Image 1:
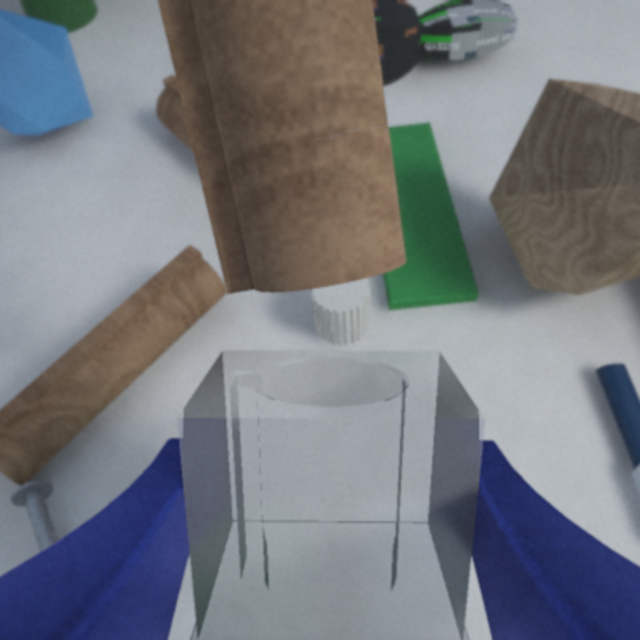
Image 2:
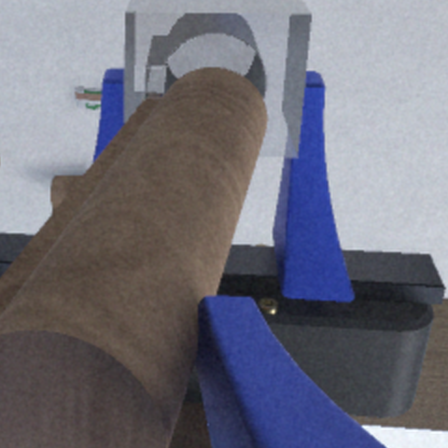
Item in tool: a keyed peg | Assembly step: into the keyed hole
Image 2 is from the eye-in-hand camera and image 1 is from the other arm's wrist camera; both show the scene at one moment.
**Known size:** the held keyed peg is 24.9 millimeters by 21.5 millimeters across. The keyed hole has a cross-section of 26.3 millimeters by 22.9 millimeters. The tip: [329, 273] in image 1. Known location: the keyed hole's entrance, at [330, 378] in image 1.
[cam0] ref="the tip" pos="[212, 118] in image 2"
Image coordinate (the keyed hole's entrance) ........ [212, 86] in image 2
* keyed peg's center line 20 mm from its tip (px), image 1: [301, 118]
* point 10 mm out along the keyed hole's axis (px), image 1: [330, 314]
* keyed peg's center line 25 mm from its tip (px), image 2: [190, 163]
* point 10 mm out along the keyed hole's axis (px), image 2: [213, 99]
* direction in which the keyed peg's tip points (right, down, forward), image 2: [0.33, -0.38, 0.87]
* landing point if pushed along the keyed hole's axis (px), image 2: [211, 95]
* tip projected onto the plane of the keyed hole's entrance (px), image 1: [328, 383]

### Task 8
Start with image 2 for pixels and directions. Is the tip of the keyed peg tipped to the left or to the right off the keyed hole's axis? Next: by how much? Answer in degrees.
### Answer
right, 10.1°

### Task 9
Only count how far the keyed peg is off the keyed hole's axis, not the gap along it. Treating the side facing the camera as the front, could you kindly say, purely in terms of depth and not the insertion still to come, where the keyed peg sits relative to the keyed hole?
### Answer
Behind it

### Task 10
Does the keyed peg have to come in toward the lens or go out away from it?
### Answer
in

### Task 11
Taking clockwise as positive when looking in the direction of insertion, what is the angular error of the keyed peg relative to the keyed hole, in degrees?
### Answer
1.6°

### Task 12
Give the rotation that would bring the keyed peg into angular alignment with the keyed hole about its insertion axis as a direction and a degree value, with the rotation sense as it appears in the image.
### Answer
anticlockwise 1.6 deg

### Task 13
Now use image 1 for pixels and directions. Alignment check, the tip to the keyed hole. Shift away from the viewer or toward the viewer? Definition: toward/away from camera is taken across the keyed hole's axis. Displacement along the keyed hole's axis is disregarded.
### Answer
away
